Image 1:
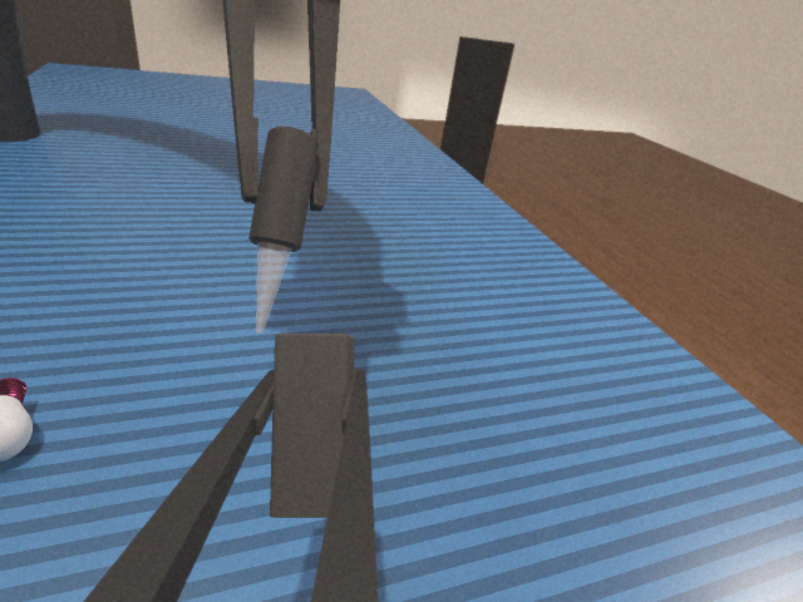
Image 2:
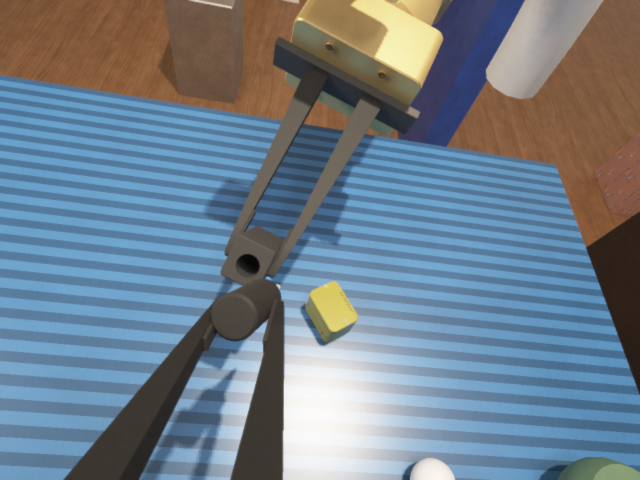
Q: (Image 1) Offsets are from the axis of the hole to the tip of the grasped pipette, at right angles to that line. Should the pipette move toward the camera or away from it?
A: toward

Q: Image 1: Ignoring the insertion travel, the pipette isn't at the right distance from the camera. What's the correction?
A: Bring it closer to the camera.

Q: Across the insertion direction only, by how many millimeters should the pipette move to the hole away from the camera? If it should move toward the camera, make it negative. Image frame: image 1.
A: -6.4 mm

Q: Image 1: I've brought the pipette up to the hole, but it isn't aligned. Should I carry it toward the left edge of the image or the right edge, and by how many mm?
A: The right edge, 17.0 mm

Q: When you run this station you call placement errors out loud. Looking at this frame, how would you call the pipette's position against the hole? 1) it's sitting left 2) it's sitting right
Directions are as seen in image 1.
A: 1

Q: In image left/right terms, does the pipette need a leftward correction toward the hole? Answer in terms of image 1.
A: No

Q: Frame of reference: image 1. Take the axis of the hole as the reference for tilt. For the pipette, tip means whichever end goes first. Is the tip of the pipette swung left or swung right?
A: It's swung left.

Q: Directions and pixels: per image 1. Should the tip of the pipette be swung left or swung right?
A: It should be swung right.

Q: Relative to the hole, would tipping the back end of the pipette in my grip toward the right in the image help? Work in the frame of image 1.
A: No

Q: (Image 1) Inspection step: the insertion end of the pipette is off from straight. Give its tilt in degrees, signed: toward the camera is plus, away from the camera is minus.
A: -3°

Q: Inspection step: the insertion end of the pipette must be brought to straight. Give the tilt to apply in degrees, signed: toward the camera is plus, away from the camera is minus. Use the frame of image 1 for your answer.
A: 3°
